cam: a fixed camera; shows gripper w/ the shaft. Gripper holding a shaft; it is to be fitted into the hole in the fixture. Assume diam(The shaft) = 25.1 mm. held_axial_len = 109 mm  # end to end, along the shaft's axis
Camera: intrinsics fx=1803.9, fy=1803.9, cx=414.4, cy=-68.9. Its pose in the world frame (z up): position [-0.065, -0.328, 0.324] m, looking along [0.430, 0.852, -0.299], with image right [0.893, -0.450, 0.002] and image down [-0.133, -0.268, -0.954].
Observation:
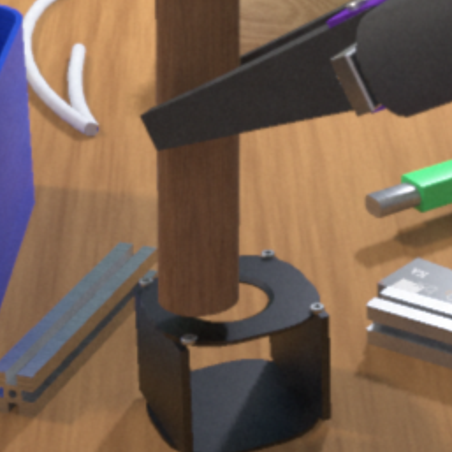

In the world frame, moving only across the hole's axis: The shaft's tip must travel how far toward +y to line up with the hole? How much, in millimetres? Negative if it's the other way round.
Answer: 7.5

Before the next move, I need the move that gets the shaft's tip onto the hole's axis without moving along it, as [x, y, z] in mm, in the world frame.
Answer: [11.8, 7.5, 0.0]

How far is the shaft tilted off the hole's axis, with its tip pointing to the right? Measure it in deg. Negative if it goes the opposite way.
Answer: -2

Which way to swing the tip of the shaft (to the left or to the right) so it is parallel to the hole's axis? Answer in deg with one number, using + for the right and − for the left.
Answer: 2

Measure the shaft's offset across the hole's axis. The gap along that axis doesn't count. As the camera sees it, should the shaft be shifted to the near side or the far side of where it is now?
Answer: the far side

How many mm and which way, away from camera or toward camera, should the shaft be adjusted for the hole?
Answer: 11.1 mm away from the camera.

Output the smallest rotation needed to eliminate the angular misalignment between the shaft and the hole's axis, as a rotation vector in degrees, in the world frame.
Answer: [1, -2, 0]
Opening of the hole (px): [226, 297]
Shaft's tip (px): [198, 297]
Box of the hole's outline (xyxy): [184, 278, 268, 318]
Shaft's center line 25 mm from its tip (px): [198, 223]
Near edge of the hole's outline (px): [227, 318]
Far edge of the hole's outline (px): [225, 278]
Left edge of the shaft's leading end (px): [158, 298]
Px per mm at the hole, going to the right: 3.2
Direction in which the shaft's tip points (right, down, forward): [-0.03, 0.96, 0.27]

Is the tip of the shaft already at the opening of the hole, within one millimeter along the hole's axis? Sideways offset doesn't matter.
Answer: No
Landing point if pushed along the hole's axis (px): [199, 316]
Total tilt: 2°
